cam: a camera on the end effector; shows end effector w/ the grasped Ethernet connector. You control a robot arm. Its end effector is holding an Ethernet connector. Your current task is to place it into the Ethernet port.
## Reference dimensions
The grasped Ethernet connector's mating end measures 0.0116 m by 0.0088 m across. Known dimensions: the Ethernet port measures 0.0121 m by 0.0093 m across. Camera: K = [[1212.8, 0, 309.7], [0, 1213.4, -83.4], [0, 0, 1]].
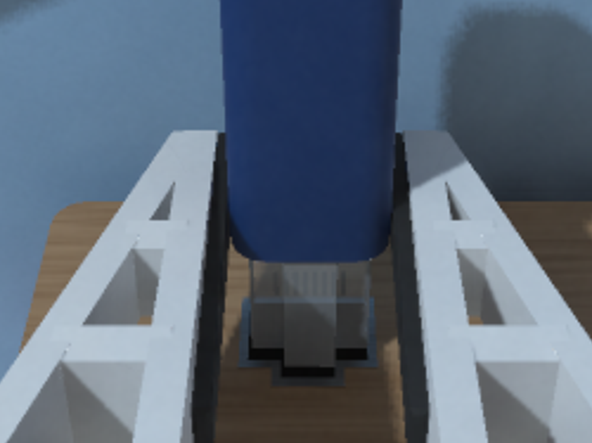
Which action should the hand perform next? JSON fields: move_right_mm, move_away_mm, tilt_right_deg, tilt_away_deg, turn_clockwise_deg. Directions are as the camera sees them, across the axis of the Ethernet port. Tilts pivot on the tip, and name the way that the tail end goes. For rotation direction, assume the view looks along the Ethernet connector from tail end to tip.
{"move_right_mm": -0.2, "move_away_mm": 0.0, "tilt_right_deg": 0, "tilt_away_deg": 0, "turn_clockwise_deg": 0}
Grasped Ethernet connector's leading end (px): (309,323)
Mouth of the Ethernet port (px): (307,331)
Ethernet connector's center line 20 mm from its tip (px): (310,179)
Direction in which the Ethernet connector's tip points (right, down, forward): [0.00, 0.85, 0.53]
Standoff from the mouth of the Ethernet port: 1.3 mm
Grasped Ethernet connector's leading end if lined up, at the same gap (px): (307,323)
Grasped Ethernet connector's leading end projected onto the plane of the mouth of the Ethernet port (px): (309,331)
